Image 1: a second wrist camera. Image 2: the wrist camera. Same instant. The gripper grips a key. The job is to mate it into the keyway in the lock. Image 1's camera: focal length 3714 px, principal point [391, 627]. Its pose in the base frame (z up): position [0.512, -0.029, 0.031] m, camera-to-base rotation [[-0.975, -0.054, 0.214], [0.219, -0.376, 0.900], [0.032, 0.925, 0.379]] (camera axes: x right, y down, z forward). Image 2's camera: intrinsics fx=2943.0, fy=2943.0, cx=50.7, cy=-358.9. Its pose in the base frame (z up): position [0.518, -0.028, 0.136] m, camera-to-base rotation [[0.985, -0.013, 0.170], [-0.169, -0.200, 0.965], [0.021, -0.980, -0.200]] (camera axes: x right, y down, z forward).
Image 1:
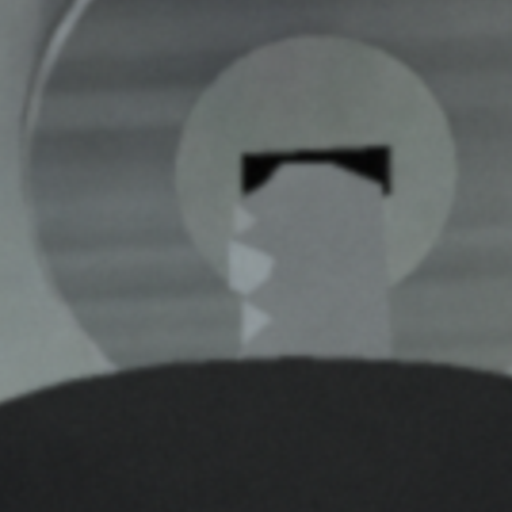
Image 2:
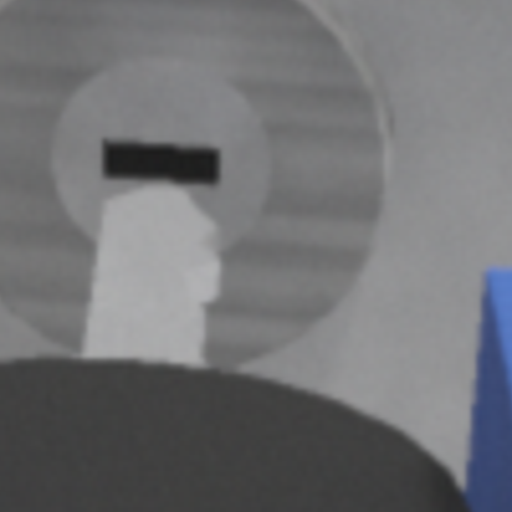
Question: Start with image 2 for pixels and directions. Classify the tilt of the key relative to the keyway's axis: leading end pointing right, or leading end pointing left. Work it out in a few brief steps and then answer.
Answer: Leading end at [165, 205]
30 mm back along its center line: [144, 438]
If it were straight, that would be at [93, 460]
The difference has a component of 42.5 px right
At about 22.5 px/mm, that's 42.5 / 22.5 = 1.9 mm
Its back end leans asin(1.9 / 30) = 4° that way, so its leading end points left
Final answer: Left
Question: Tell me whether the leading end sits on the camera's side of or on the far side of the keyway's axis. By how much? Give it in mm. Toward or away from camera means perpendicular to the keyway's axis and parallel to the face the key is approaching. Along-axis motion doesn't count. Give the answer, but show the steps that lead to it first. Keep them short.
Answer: Image 2: leading end at [165, 205], keyway at [160, 162]
Image 1: leading end at [305, 186], keyway at [316, 174]
Let g be the gap along the axis, d the offset away from image 2's camera, and s the offset to the right in image 2
s ≈ 0.9 mm
In image 2 it looks 2.1 mm out along the axis: 0.38 g + 0.93 d - 0.01 s = 2.1
In image 1 it looks 0.4 mm out along the axis: 0.27 g - 0.86 d - 0.43 s = 0.4
Solving: g = 4.4 mm, d = 0.5 mm
Final answer: Far side, 0.5 mm
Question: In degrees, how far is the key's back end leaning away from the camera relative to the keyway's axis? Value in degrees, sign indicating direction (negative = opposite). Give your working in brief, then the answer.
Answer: Leading end at [165, 205]
30 mm back along its center line: [144, 438]
If it were straight, that would be at [93, 460]
The difference has a component of 34.6 px towards the camera
At about 20.5 px/mm, that's 34.6 / 20.5 = 1.7 mm
Its back end leans asin(1.7 / 30) = 3° that way, so its leading end points away from the camera
Final answer: -3
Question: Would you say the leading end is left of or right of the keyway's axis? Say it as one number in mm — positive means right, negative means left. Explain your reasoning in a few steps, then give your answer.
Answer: Leading end at [165, 205], keyway at [160, 162]
Gap along the axis ≈ 4.4 mm
Pushed straight in, it lands at [173, 175]
Its miss has a component of 16.1 px right
Scale that way ≈ 17.9 px/mm
Offset = 16.1 / 17.9 = 0.9 mm
Final answer: +0.9
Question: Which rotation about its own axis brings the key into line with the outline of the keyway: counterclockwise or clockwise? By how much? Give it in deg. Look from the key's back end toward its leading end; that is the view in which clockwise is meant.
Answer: Counterclockwise, 2 degrees
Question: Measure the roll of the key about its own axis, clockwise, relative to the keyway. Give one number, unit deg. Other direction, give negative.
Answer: +2
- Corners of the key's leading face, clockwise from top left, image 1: [283, 163], [328, 163], [328, 209], [283, 209]
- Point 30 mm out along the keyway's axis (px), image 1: [378, 389]
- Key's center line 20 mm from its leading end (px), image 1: [305, 349]
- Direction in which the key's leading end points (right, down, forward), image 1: [-0.02, -0.41, 0.91]
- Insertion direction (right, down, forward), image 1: [-0.09, -0.37, 0.92]
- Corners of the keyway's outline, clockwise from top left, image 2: [102, 138], [220, 147], [218, 186], [101, 177]
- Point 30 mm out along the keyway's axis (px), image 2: [90, 400]
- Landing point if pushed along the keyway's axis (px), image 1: [298, 160]
